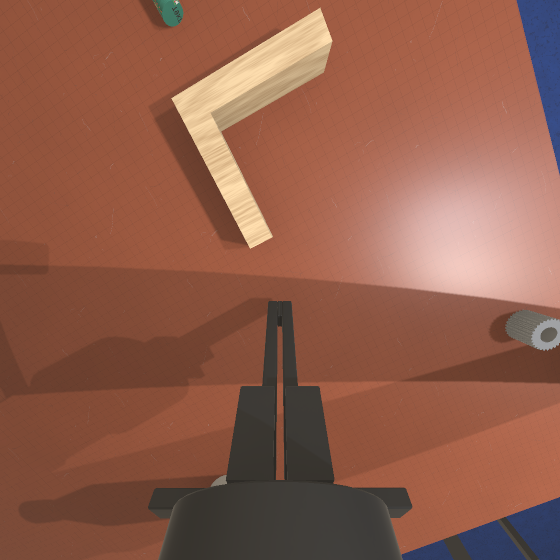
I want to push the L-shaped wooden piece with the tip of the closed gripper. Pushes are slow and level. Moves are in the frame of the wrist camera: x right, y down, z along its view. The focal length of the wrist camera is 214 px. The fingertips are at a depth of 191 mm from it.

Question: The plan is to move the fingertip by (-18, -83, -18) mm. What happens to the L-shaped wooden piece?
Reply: It slides along with almost no turn.

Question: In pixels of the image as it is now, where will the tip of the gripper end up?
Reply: (257, 207)

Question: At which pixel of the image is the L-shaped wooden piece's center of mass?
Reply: (244, 134)

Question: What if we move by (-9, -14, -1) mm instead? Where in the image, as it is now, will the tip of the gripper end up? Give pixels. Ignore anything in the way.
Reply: (269, 291)

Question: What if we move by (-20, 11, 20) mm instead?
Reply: (259, 315)
